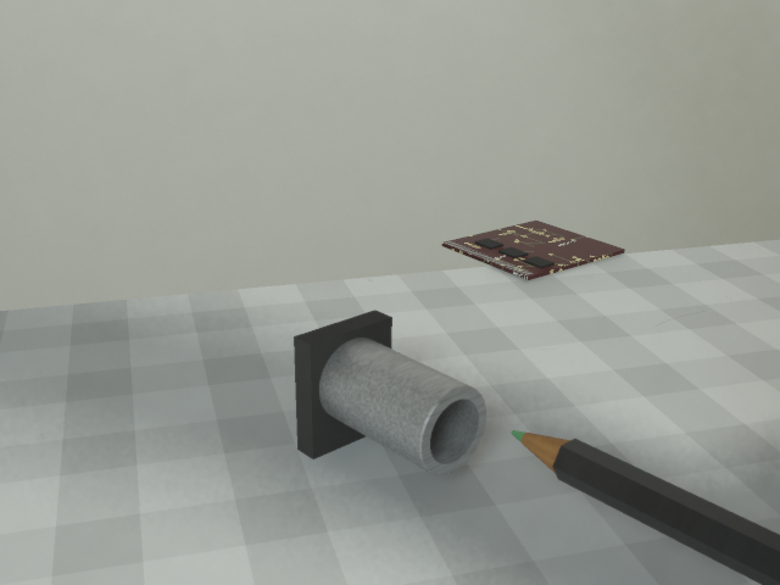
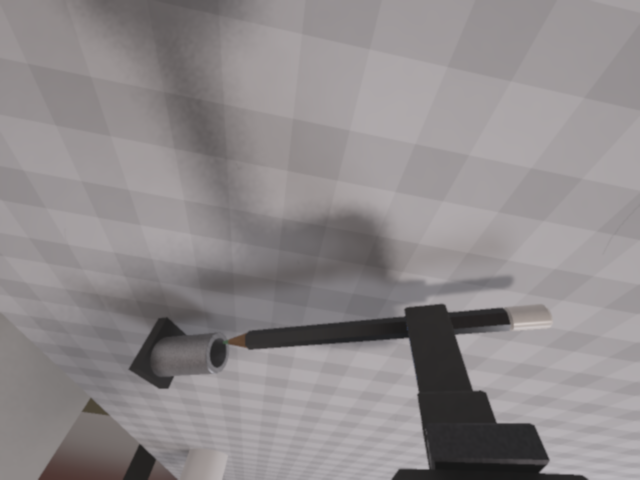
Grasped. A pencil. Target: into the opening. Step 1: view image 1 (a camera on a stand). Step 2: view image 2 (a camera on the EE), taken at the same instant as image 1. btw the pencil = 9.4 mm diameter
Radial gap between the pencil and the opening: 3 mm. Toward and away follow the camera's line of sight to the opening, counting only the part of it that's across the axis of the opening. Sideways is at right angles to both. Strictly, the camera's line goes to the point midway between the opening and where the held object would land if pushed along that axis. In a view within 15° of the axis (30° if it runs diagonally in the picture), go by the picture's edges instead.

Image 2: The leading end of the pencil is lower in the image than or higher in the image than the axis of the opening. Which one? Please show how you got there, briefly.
Leading end at [223, 342], opening at [218, 352]
Gap along the axis ≈ 8.4 mm
Pushed straight in, it lands at [209, 343]
Its miss has a component of 9.8 px toward the top of the picture
Scale that way ≈ 1.98 px/mm
Offset = 9.8 / 1.98 = 4.9 mm
Answer: Higher
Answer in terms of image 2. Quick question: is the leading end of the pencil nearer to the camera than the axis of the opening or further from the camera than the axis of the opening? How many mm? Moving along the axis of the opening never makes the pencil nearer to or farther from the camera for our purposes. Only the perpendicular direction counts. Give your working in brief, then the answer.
Image 2: leading end at [223, 342], opening at [218, 352]
Image 1: leading end at [512, 432], opening at [454, 431]
Let g be the gap along the axis, d the offset away from image 2's camera, and s the offset downward in image 2
s ≈ -5.0 mm
In image 2 it looks 2.0 mm out along the axis: 0.82 g + 0.57 d + 0.01 s = 2.0
In image 1 it looks -5.8 mm across the axis (down is positive): 0.93 d - 0.38 s = -5.8
Solving: g = 8.3 mm, d = -8.3 mm
Answer: 8.3 mm nearer
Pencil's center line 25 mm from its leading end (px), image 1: [605, 478]
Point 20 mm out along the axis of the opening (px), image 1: [524, 467]
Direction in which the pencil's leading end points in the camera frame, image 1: [-0.67, -0.27, 0.69]
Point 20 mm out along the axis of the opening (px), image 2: [251, 350]
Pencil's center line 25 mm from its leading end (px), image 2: [266, 338]
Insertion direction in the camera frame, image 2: [-0.96, 0.16, 0.24]
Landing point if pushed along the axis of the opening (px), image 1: [484, 418]
